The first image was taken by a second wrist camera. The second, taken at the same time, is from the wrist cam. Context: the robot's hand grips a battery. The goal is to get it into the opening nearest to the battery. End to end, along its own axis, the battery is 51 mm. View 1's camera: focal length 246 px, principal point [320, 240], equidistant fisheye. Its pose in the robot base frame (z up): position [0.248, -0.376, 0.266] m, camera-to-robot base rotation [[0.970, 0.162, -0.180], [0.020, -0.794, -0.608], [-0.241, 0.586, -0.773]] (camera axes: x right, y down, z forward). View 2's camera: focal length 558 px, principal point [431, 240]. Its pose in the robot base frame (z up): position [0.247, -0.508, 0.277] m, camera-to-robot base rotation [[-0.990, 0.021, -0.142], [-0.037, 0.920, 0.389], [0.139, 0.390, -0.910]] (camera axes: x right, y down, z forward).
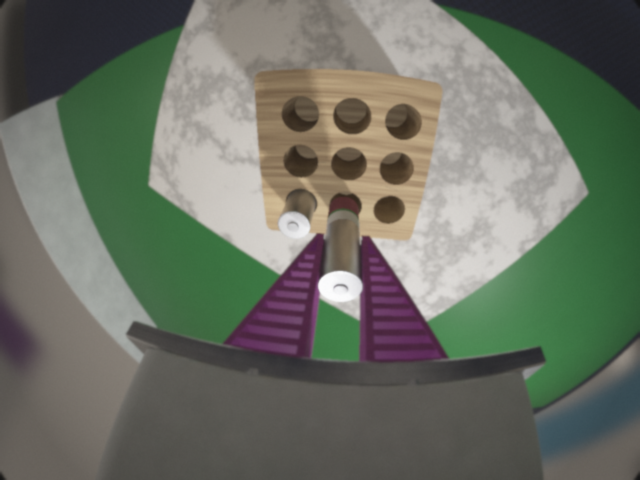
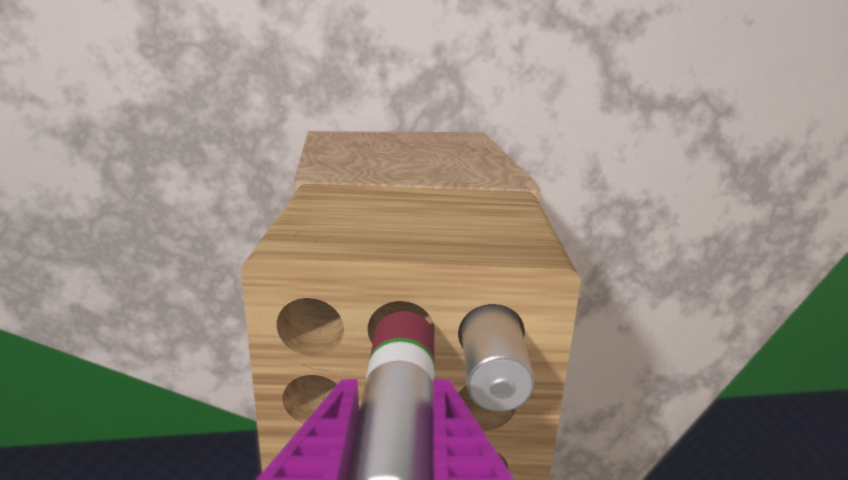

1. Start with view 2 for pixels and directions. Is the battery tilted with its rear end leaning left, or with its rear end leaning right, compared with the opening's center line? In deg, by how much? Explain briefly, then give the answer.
Tip at [404, 336]
30 mm back along its center line: [395, 424]
If it were straight, that would be at [397, 424]
The difference has a component of 1.6 px left
At about 5.31 px/mm, that's 1.6 / 5.31 = 0.3 mm
Its rear end leans asin(0.3 / 30) = 1° that way, so its tip points right
So: Left, 1°
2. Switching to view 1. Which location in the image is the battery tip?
[343, 209]
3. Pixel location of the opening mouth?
[345, 206]
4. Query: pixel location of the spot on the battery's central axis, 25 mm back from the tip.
[342, 240]
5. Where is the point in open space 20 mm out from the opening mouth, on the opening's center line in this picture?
[344, 229]
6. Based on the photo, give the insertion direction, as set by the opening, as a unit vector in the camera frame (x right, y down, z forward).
[0.10, -0.60, 0.79]
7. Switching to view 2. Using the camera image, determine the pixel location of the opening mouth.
[401, 330]
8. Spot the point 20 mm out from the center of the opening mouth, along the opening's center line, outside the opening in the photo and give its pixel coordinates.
[396, 381]
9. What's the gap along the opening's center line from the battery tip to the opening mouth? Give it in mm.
3.0 mm
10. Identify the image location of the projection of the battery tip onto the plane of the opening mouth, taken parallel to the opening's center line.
[405, 329]
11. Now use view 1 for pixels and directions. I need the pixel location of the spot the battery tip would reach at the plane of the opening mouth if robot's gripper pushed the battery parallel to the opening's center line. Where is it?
[343, 206]
